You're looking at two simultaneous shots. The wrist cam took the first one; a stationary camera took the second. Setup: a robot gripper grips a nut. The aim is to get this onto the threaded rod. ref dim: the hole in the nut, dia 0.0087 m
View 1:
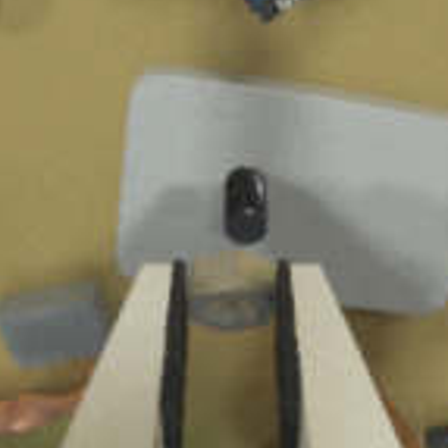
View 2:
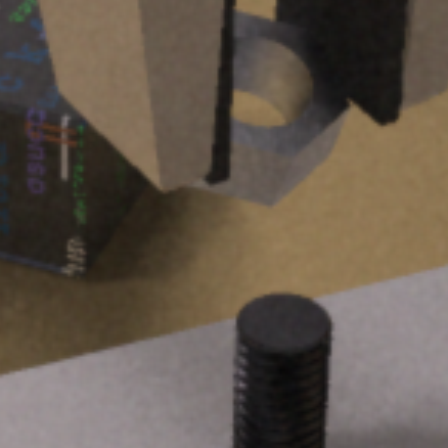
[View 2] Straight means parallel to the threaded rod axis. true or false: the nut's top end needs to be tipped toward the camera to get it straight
false

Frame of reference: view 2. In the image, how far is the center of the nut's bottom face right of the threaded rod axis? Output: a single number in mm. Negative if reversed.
-4

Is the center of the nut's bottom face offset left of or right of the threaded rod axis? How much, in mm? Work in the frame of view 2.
4 mm left

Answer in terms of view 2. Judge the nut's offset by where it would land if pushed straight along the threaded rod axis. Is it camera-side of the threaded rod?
No.

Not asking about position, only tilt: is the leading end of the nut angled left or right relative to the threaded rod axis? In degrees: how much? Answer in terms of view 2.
12 degrees left

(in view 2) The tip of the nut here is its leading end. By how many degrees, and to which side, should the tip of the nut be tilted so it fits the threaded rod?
12° to the right

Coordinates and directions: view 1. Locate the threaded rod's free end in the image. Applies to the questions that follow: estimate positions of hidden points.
(246, 228)

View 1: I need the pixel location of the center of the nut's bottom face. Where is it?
(230, 272)

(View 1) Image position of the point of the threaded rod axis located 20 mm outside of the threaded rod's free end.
(248, 302)

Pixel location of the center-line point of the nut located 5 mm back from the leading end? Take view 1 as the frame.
(231, 301)

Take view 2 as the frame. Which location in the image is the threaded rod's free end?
(284, 320)

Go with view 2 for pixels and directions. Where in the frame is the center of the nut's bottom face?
(237, 133)

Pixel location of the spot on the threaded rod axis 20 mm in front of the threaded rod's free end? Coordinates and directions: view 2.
(293, 114)

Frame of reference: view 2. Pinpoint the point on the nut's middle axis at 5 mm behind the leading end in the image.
(252, 95)

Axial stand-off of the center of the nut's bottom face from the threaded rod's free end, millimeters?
17 mm

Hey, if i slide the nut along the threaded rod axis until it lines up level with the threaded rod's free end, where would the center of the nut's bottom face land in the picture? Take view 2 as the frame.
(232, 307)

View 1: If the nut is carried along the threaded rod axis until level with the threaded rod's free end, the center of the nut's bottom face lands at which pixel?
(230, 211)
